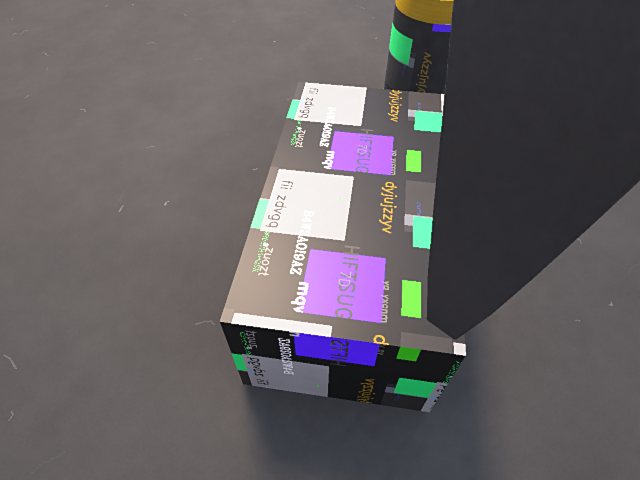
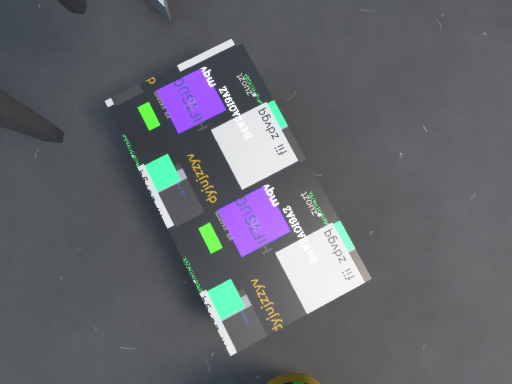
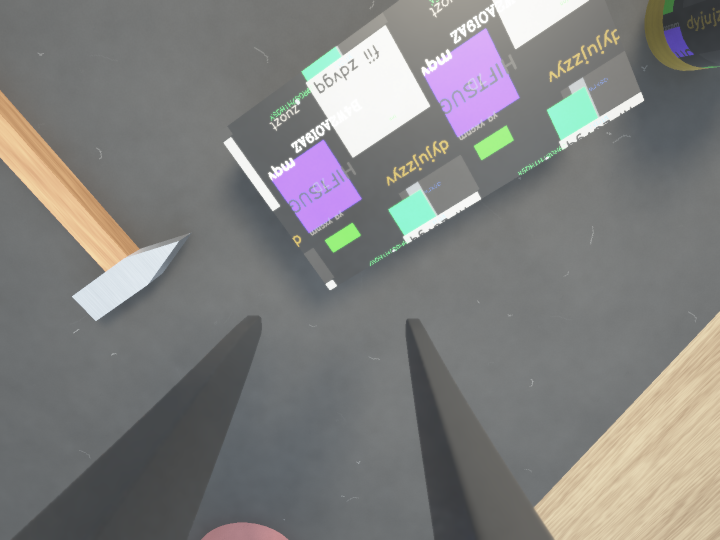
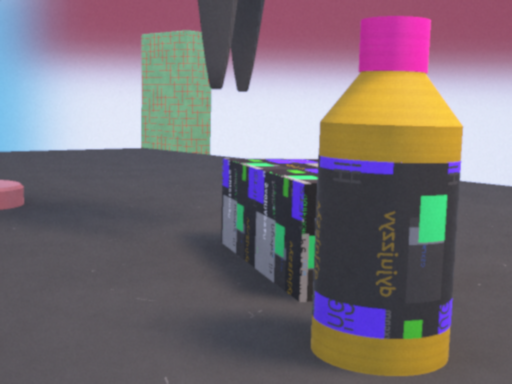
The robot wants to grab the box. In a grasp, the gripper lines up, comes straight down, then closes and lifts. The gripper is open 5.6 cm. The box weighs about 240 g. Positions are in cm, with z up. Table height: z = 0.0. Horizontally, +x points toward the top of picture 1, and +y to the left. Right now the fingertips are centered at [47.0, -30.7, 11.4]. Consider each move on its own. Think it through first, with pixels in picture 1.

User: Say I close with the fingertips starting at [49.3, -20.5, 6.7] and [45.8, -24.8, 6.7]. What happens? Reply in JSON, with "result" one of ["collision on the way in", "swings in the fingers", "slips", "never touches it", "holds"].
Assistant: Open fingertips: [187, 275] and [296, 362]
Their height above the table: 6.7 cm
Way in: clear.
Between the pads: nothing. They close 0.4 cm short of it.
Answer: {"result": "never touches it"}

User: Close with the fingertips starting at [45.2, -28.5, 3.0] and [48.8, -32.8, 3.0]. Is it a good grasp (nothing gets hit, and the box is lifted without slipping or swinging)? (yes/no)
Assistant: Open fingertips: [390, 413] and [476, 330]
Their height above the table: 3.0 cm
Way in: clear.
The fingers overlap it by 3.4 cm from their tips.
They meet a corner or a slope.
That's too steep for friction to hold.
Answer: no
